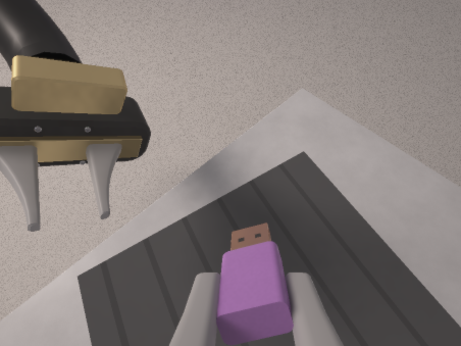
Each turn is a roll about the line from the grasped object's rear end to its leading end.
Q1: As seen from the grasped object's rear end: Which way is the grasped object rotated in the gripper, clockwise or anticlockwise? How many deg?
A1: 16° anticlockwise
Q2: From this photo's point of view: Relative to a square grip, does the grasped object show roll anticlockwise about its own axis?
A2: Yes
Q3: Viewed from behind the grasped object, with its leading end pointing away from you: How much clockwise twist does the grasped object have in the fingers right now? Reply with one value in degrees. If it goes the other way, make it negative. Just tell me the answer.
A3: -16
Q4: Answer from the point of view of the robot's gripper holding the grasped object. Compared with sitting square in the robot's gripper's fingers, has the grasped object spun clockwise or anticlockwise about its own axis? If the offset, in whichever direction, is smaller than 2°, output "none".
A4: Anticlockwise
